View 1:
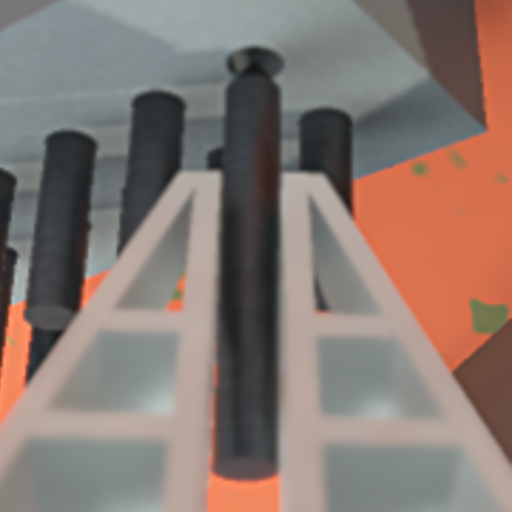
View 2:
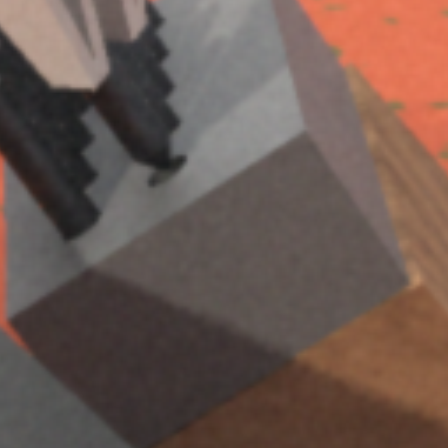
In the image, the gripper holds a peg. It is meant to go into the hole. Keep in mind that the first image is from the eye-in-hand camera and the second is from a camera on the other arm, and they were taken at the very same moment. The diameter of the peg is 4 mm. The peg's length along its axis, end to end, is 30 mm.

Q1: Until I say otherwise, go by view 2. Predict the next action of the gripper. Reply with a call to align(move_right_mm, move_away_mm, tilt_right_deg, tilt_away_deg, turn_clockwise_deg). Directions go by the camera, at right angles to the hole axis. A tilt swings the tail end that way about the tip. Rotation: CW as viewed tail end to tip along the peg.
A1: align(-0.1, 0.0, 0, 0, 0)
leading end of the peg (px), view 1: (253, 65)
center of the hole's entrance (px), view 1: (254, 64)
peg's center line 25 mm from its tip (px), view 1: (247, 392)
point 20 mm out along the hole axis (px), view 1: (249, 316)
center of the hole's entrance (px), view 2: (167, 170)
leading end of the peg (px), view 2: (167, 168)
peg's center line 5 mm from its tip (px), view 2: (134, 124)
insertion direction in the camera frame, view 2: [0.53, 0.70, 0.47]
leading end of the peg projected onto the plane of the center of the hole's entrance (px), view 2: (168, 170)
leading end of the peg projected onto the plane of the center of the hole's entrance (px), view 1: (253, 63)
